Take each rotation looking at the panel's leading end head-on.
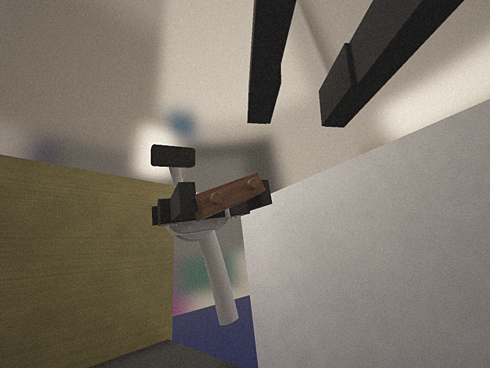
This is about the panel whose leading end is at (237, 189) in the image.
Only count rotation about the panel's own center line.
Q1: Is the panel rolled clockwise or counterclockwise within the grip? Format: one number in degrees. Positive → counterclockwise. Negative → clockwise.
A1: 16
